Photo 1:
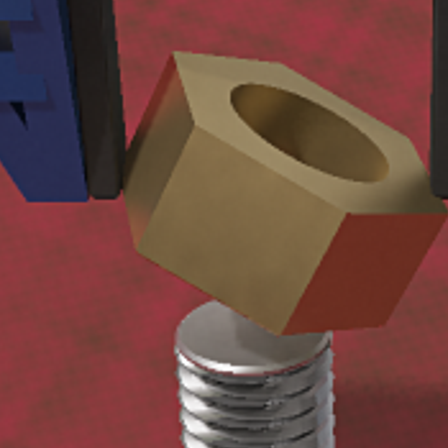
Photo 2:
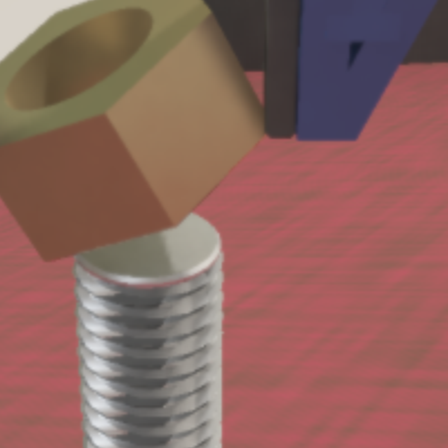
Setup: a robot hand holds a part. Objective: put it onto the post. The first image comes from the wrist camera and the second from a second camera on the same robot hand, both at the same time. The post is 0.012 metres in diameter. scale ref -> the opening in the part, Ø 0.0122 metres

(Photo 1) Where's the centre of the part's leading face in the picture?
(249, 251)

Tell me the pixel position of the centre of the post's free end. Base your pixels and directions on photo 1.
(253, 328)

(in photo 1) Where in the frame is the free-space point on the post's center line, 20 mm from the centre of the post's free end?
(241, 70)

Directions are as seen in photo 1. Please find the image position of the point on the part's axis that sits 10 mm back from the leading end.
(309, 134)

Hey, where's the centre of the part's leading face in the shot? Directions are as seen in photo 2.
(145, 168)

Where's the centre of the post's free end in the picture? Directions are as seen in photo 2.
(147, 240)

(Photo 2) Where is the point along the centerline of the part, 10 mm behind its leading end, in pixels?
(79, 60)

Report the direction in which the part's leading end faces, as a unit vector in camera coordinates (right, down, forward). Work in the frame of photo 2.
[0.45, 0.73, 0.52]

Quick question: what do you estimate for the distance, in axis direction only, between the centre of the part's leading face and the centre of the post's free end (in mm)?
6.4 mm

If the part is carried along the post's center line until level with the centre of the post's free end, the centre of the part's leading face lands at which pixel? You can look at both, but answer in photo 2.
(147, 240)

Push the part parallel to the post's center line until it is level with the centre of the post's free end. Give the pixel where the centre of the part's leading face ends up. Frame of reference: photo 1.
(253, 328)

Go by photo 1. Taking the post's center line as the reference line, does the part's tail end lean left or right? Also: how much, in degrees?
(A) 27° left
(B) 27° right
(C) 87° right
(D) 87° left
B

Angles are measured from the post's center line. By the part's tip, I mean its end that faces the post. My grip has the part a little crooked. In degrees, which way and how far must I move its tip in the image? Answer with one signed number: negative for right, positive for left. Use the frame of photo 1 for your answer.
-27°
